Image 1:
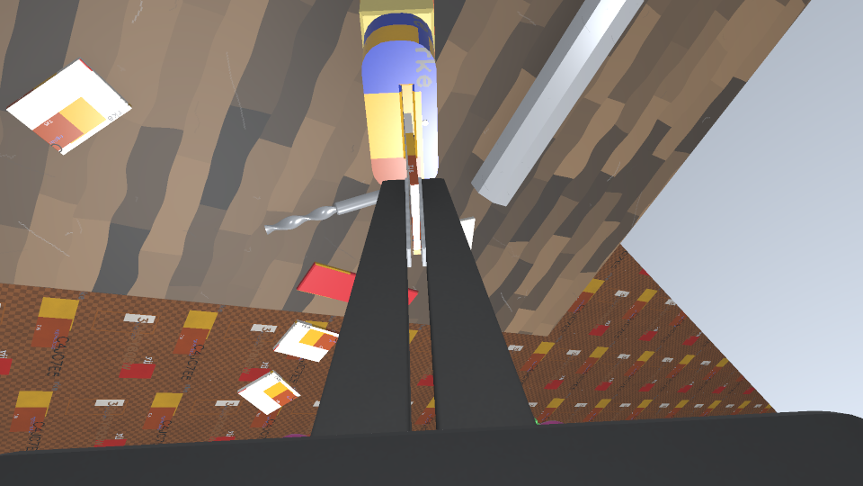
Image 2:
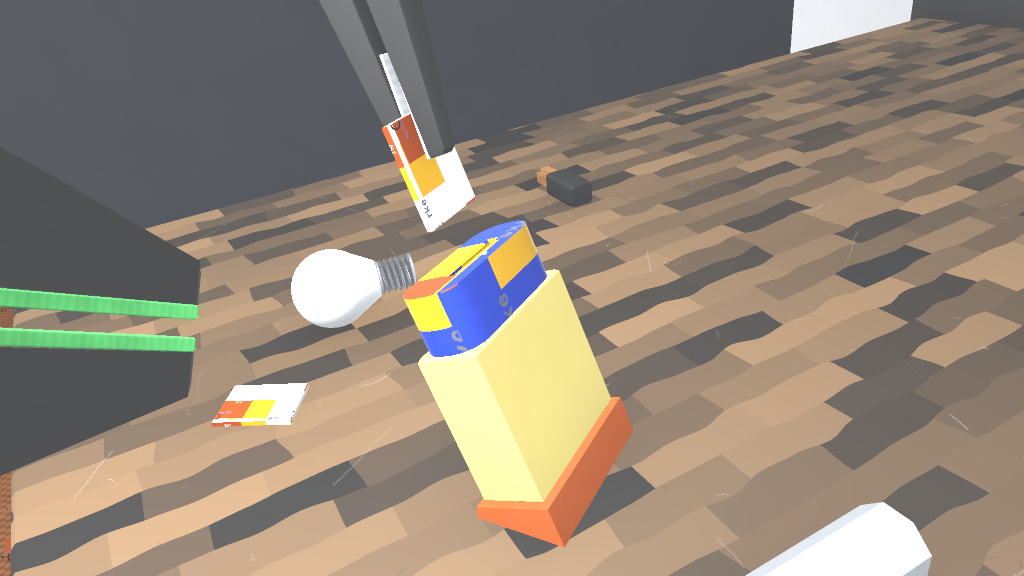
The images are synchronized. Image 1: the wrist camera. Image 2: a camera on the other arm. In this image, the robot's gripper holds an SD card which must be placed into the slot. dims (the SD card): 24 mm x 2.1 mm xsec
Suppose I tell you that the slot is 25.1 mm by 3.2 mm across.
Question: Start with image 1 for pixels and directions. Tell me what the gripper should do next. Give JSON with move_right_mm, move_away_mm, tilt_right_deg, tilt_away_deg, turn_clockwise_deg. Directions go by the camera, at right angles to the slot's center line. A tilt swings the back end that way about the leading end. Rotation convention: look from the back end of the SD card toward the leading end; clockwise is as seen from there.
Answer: {"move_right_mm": 0.2, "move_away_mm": 0.1, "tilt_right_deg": -2, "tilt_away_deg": -1, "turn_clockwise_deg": 0}
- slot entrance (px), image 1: (408, 123)
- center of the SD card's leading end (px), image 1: (409, 148)
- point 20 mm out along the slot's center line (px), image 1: (410, 160)
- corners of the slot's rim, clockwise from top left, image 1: (401, 86), (412, 85), (415, 156), (405, 157)
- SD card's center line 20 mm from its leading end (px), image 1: (413, 191)
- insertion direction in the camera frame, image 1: [-0.05, -0.68, 0.73]
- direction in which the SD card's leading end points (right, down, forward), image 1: [-0.08, -0.69, 0.72]
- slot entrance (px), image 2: (471, 256)
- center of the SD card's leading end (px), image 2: (452, 214)
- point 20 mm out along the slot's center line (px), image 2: (444, 196)
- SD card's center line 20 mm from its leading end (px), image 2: (426, 152)
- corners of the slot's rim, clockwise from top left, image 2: (445, 275), (487, 240), (495, 238), (453, 274)
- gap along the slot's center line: 14.0 mm
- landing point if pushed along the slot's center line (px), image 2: (471, 256)
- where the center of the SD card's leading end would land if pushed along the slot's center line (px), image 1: (408, 122)

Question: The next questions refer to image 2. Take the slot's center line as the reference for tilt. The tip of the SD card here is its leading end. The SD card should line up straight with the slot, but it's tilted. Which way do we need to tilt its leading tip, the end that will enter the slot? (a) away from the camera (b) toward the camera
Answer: b

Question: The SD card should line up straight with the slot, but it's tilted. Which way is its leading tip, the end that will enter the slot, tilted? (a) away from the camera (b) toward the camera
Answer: a
